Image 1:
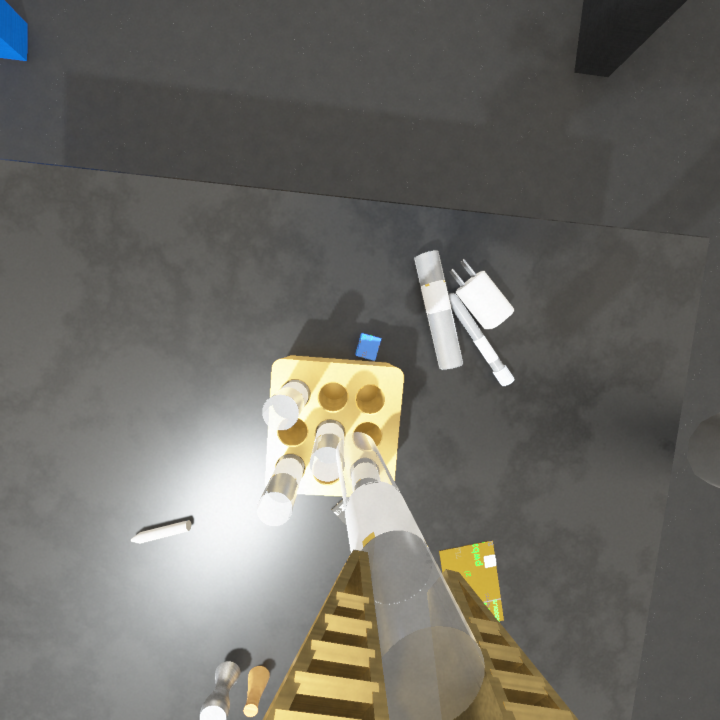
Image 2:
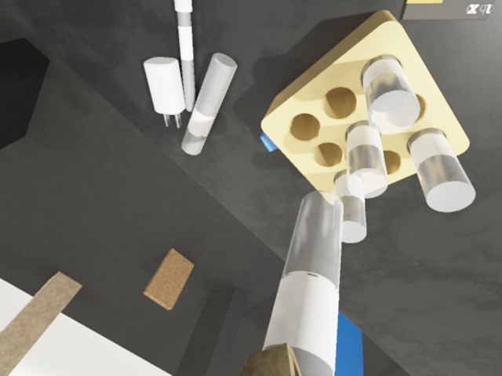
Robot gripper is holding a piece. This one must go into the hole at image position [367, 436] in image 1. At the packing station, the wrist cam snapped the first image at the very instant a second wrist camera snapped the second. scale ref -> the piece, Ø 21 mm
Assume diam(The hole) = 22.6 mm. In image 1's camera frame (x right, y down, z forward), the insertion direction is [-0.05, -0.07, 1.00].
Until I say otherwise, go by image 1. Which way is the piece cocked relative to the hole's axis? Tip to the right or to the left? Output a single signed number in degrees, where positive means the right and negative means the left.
-4
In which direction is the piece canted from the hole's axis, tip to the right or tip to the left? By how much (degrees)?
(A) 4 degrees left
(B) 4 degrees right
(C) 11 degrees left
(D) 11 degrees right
A
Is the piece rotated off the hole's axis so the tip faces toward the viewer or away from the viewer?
Toward
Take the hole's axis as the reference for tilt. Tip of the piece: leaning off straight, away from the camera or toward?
Toward
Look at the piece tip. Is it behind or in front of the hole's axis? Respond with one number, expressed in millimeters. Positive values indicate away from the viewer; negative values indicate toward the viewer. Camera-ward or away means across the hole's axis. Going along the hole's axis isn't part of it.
-21.0
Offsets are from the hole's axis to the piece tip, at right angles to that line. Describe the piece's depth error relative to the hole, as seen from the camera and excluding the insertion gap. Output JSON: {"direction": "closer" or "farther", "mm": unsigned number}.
{"direction": "closer", "mm": 21.0}
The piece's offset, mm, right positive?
-9.0 mm
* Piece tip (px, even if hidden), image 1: [356, 451]
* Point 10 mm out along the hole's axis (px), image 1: [368, 440]
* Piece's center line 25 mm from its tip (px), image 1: [363, 474]
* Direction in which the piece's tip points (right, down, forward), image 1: [-0.12, -0.10, 0.99]
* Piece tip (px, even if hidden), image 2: [321, 206]
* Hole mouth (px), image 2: [339, 104]
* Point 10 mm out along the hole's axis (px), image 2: [338, 110]
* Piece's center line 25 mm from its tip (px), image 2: [316, 240]
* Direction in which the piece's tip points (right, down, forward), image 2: [0.30, -0.56, 0.77]
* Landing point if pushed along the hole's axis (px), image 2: [329, 134]
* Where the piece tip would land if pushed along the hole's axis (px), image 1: [350, 413]
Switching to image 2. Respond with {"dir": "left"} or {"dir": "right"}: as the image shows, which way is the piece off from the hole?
{"dir": "left"}
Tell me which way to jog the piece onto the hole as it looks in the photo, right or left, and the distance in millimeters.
Right, 4.7 millimeters
